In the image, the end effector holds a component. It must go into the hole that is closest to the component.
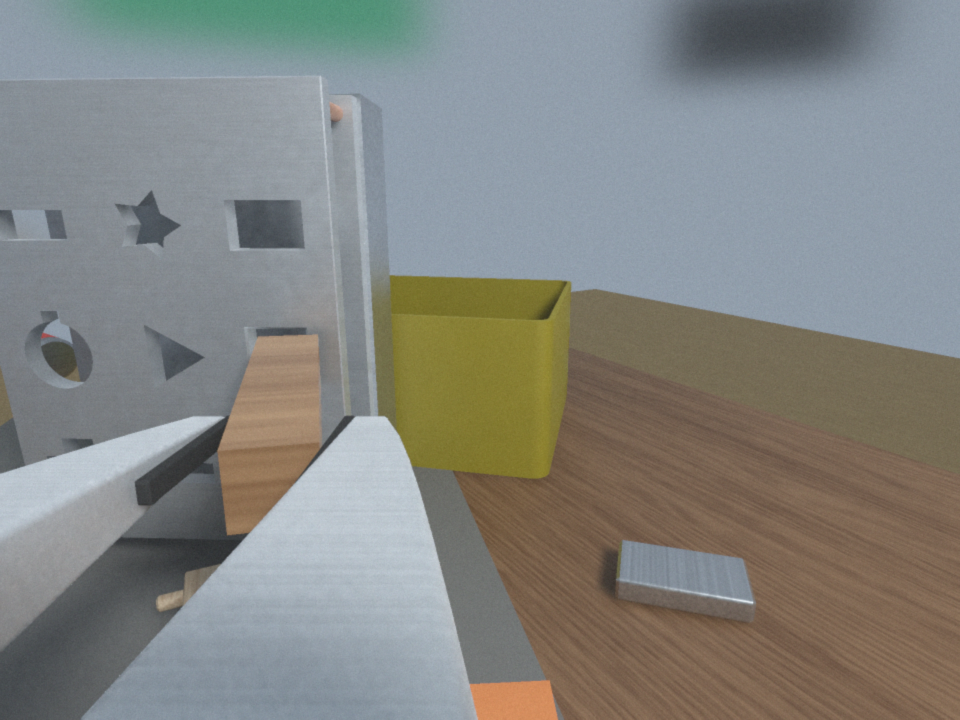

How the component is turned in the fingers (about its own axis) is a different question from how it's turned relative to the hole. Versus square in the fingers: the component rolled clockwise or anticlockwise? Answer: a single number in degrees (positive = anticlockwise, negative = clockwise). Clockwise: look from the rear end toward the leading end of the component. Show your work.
Across its leading end, its midline runs from (260, 364) to (319, 361)
Square in the fingers, that would run from (260, 365) to (319, 360)
So it's rolled about 2° clockwise
=> -2
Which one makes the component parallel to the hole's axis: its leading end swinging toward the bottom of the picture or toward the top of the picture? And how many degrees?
2° down
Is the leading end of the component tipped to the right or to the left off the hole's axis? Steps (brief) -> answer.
Leading end at (290, 362)
50 mm back along its center line: (280, 433)
If it were straight, that would be at (204, 429)
The difference has a component of 69.8 px to the right
At about 4.57 px/mm, that's 69.8 / 4.57 = 15.3 mm
Its rear end leans asin(15.3 / 50) = 18° that way, so its leading end points to the left
=> Left
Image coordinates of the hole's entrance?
(278, 358)
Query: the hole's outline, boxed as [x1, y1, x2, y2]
[246, 329, 310, 386]
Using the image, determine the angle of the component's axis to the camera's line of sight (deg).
18
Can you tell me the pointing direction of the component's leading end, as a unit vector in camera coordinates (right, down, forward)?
[-0.26, -0.30, 0.92]
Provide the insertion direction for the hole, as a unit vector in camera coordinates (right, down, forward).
[0.04, -0.28, 0.96]
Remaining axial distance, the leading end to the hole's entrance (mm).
5.4 mm
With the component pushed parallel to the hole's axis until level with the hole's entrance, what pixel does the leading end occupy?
(296, 357)
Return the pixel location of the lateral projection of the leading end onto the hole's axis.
(271, 363)
